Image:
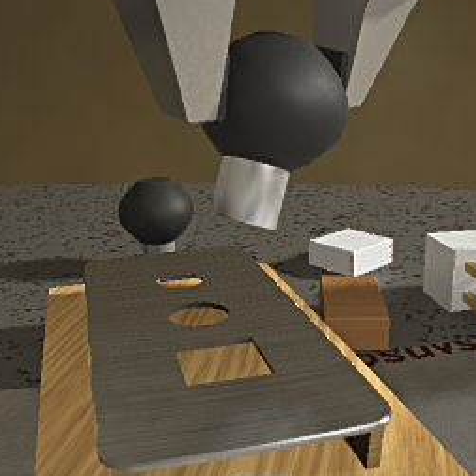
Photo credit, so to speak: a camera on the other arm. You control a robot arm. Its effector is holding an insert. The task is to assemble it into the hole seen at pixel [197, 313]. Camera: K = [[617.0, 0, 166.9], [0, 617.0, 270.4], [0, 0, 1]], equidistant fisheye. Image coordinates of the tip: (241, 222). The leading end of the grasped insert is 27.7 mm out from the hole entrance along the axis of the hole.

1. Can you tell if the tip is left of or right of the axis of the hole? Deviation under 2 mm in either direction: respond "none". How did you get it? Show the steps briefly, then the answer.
Tip at (241, 222), hole at (197, 313)
Gap along the axis ≈ 27.7 mm
Pushed straight in, it lands at (244, 334)
Its miss has a component of 46.1 px right
Scale that way ≈ 3.99 px/mm
Offset = 46.1 / 3.99 = 11.6 mm
Answer: Right
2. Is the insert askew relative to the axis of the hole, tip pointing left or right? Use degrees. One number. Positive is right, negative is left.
-17
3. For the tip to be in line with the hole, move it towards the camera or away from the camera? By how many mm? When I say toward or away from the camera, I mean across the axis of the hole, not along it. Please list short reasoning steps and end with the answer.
Tip at (241, 222), hole at (197, 313)
Gap along the axis ≈ 27.7 mm
Pushed straight in, it lands at (244, 334)
Its miss has a component of 22.5 px towards the camera
Scale that way ≈ 1.6 px/mm
Offset = 22.5 / 1.6 = 14.1 mm
Answer: Away, 14.1 mm
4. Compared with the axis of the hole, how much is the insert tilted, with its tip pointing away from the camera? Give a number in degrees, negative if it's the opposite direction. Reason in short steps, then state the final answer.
If it were straight, the insert would be seen about 76° from end-on
It's seen about 90° from end-on
Its back end leans 90 - 76 = 14° away from the camera, so its tip points towards the camera
Answer: -14
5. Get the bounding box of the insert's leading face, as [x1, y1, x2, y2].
[210, 214, 273, 230]
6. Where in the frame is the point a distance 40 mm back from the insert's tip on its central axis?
(282, 53)
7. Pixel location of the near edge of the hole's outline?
(197, 325)
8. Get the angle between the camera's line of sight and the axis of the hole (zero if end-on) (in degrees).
67°
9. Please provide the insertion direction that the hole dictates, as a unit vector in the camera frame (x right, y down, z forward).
[0.07, 0.95, 0.32]
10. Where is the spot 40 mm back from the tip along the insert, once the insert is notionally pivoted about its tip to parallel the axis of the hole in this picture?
(233, 42)
